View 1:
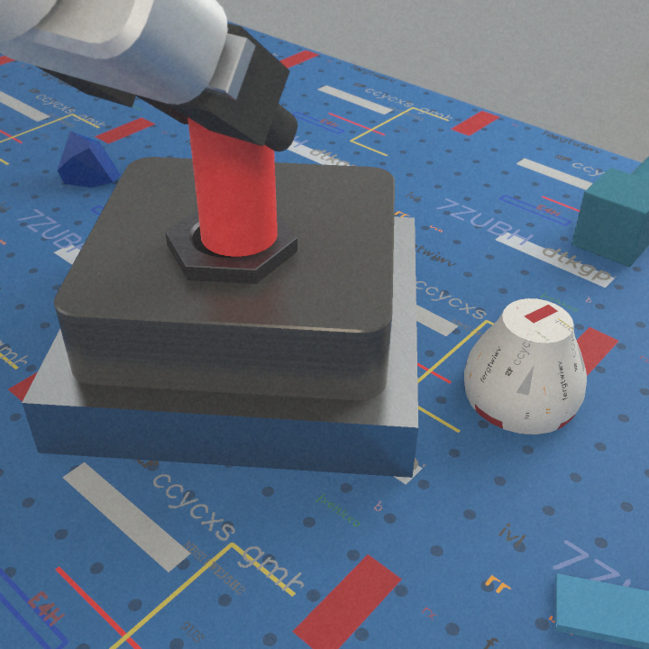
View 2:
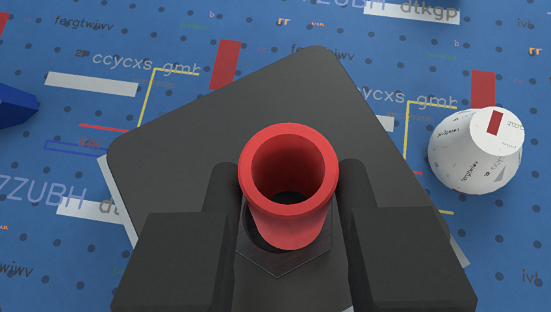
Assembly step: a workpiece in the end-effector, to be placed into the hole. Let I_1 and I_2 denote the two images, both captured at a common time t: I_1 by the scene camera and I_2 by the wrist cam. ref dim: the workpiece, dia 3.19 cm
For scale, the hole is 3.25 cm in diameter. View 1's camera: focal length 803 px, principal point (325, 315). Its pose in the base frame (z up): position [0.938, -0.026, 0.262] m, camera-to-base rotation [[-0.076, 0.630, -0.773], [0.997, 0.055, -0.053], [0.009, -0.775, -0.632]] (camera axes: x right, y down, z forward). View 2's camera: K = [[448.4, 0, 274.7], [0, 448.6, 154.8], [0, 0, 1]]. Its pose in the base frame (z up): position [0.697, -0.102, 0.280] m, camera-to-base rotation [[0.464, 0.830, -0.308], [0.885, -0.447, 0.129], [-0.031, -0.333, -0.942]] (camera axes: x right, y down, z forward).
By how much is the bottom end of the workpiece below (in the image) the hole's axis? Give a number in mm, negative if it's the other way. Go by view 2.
0.1

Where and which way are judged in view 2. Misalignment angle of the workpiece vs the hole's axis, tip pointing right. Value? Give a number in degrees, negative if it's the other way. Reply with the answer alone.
0

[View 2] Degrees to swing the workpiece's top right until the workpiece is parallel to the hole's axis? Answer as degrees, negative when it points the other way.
0
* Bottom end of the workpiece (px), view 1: (239, 234)
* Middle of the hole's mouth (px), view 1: (230, 233)
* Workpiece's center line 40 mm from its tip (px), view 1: (232, 147)
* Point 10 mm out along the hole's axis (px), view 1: (229, 213)
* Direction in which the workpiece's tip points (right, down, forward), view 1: [0.00, 0.78, 0.63]
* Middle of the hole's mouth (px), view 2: (279, 215)
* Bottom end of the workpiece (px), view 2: (289, 214)
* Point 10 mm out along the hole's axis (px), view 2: (279, 210)
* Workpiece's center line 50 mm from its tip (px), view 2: (288, 185)
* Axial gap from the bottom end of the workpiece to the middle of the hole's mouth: 1.3 mm
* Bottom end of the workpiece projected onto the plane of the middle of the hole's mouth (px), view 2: (289, 215)
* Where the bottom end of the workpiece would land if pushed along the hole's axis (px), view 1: (239, 237)

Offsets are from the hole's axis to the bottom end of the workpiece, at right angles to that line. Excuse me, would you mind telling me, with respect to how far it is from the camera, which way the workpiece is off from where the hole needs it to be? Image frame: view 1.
Too near the camera

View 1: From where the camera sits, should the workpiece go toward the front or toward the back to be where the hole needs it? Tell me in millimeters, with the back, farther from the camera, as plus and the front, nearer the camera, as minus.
+2.9 mm
